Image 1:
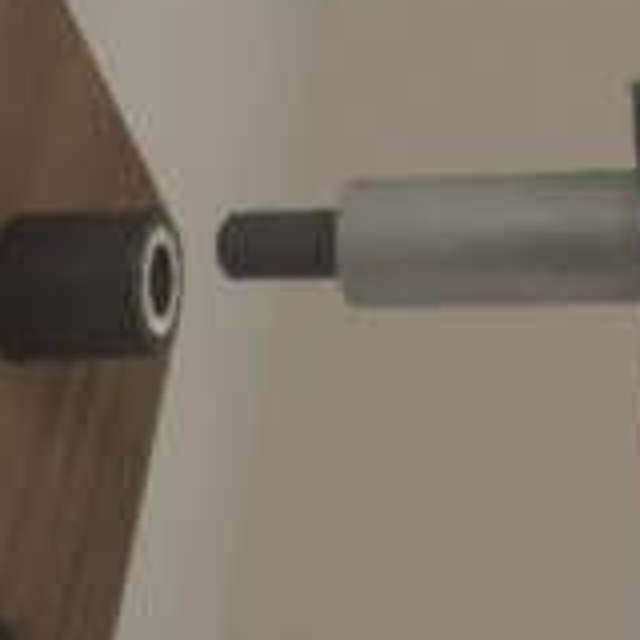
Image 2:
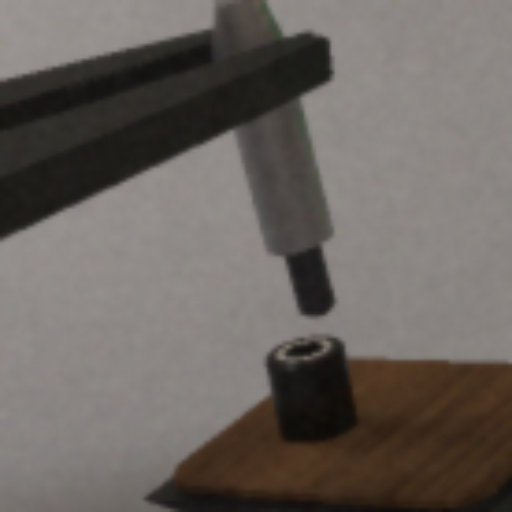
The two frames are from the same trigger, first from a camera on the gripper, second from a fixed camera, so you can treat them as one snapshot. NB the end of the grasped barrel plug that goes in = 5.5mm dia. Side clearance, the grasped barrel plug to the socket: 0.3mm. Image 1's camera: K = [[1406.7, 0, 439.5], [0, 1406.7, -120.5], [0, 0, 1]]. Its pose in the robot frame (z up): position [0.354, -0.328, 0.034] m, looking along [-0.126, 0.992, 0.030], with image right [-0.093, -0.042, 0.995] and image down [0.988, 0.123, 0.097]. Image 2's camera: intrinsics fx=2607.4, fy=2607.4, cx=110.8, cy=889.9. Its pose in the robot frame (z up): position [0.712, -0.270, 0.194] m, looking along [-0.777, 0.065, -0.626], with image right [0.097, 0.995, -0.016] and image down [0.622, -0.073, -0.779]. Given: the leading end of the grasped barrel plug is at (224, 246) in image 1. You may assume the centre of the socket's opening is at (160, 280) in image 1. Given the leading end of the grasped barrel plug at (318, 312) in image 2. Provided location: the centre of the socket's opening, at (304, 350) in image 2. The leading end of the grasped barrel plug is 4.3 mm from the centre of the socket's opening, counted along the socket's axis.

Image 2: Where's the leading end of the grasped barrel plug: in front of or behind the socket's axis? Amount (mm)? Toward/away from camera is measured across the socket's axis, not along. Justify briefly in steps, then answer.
Image 2: leading end at (318, 312), socket at (304, 350)
Image 1: leading end at (224, 246), socket at (160, 280)
Let g be the gap along the axis, d the offset away from image 2's camera, and s the offset to the right in image 2
s ≈ 3.1 mm
In image 2 it looks 4.9 mm out along the axis: 0.94 g + 0.33 d = 4.9
In image 1 it looks -2.5 mm across the axis (down is positive): -1.0 d - 0.05 s = -2.5
Solving: g = 4.4 mm, d = 2.3 mm
So: 2.3 mm behind

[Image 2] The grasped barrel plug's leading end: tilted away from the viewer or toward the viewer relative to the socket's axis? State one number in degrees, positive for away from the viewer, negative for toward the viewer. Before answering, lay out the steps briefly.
If it were straight, the grasped barrel plug would be seen about 71° from end-on
It's seen about 70° from end-on
Its rear end leans 71 - 70 = 1° toward the viewer, so its leading end points away from the viewer
So: +1

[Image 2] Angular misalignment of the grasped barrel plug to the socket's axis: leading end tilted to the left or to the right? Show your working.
Leading end at (318, 312)
30 mm back along its center line: (265, 111)
If it were straight, that would be at (280, 106)
The difference has a component of 15.7 px to the left
At about 7.28 px/mm, that's 15.7 / 7.28 = 2.2 mm
Its rear end leans asin(2.2 / 30) = 4° that way, so its leading end points to the right
So: right

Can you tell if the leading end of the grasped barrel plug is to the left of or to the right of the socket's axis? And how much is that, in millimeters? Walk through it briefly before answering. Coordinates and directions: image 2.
Leading end at (318, 312), socket at (304, 350)
Gap along the axis ≈ 4.3 mm
Pushed straight in, it lands at (324, 340)
Its miss has a component of 21.4 px to the right
Scale that way ≈ 6.96 px/mm
Offset = 21.4 / 6.96 = 3.1 mm
So: 3.1 mm right

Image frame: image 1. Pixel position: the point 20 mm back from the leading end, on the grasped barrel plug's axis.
(463, 240)

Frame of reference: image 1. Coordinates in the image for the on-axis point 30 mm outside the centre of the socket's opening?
(535, 263)

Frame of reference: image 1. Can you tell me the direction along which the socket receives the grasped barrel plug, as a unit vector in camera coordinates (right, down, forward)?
[-0.99, 0.08, 0.13]

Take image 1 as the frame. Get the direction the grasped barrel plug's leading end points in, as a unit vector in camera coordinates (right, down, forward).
[-0.98, 0.08, 0.21]

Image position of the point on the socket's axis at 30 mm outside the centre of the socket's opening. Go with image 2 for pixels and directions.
(265, 146)

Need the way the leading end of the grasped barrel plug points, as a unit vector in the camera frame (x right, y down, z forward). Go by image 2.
[0.28, 0.81, 0.51]

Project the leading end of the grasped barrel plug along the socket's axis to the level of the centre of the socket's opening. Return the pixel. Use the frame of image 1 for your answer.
(173, 248)

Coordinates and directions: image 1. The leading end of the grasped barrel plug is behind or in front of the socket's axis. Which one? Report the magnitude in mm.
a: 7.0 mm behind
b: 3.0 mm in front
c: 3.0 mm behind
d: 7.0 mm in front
c

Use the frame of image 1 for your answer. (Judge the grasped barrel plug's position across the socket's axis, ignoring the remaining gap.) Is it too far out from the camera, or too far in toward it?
Too far out from the camera, 3.0 mm.
